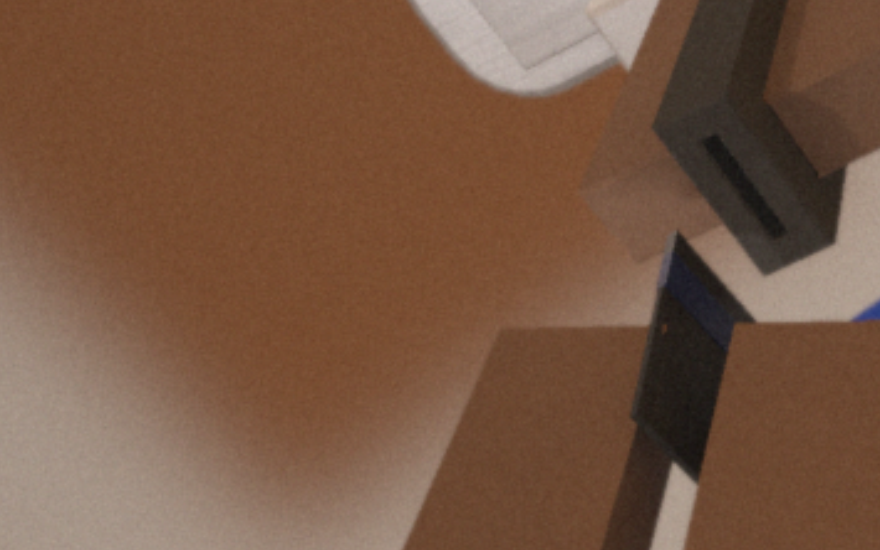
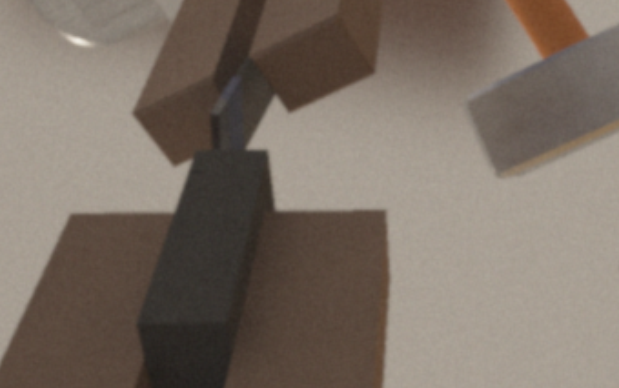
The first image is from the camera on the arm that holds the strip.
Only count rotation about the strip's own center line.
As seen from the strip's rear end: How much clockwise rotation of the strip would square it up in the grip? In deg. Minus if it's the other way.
31
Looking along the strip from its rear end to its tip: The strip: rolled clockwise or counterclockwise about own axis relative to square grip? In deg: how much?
31° counterclockwise
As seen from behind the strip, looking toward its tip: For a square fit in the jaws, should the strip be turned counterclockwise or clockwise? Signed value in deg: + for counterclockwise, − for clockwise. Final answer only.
-31
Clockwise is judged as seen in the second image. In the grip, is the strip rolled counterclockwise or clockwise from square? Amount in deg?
31° clockwise
